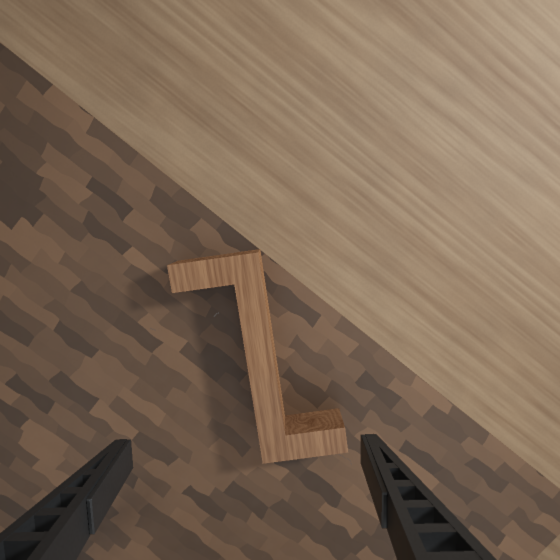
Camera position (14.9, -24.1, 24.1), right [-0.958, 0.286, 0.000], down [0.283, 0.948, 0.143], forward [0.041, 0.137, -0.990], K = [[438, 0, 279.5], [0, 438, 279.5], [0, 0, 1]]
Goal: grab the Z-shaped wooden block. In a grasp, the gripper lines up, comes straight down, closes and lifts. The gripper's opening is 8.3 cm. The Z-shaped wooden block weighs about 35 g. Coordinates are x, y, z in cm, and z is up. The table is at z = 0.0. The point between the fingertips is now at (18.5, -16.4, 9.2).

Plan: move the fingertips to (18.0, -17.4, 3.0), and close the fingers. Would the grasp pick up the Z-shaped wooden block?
No
